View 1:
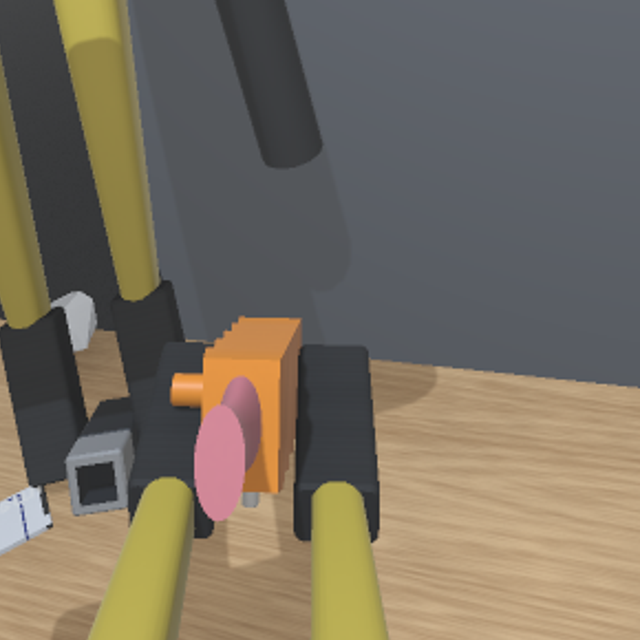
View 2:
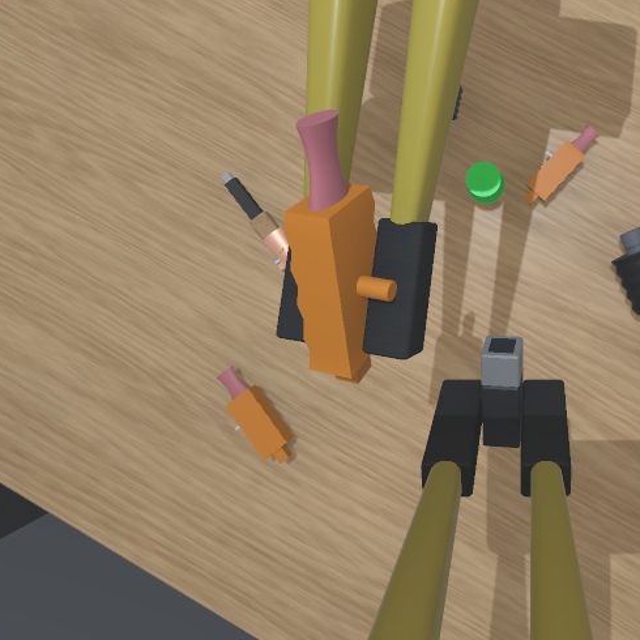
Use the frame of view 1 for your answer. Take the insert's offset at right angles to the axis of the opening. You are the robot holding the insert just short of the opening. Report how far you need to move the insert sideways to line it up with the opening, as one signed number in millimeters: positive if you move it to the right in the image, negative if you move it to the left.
-19.4 mm

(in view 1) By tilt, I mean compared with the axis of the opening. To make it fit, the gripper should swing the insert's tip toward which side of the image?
Left

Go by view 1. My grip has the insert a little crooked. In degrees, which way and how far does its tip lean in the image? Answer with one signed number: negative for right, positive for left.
-6°

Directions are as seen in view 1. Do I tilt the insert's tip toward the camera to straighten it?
Yes.

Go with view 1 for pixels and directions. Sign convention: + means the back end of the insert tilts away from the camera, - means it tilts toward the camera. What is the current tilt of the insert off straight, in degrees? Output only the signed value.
-7

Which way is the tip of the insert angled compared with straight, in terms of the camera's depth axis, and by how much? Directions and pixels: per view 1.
Away from the camera, 7°

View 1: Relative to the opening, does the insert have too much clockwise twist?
Yes.

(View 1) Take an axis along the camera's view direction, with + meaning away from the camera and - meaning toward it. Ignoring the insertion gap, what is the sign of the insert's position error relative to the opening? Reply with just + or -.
-
